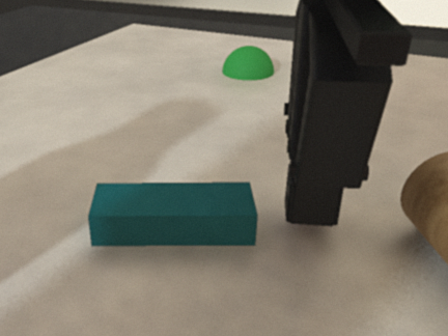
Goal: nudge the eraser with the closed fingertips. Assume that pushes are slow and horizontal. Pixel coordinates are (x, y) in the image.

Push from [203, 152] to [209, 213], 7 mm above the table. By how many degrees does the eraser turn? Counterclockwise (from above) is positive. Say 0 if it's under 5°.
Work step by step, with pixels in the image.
In the image, it goes mostly down.
The center of mass is at [173, 213]. Projected to the push's height, it's at [172, 208].
The push's line passes right of the center of mass.
Pushing down, right of the center of mass, turns it clockwise.
Answer: -38
